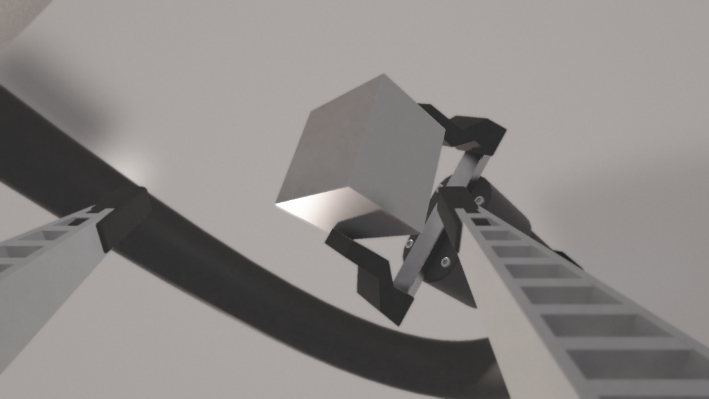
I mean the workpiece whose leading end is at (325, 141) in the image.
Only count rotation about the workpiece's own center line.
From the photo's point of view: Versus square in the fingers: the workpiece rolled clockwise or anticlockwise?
anticlockwise
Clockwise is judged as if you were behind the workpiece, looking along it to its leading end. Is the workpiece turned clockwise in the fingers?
yes
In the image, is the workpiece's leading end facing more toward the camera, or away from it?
toward
